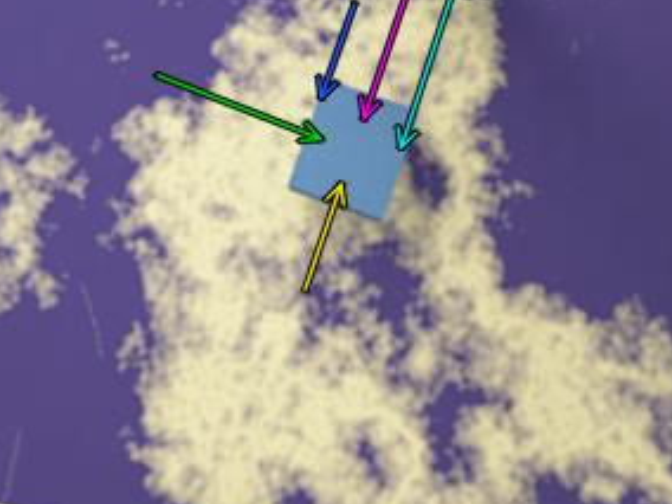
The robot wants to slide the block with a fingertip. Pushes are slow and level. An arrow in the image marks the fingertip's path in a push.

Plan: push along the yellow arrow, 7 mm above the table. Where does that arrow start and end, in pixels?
From (304, 290) to (341, 184)

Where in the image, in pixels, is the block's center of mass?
(352, 151)

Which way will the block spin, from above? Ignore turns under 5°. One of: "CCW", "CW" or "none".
none
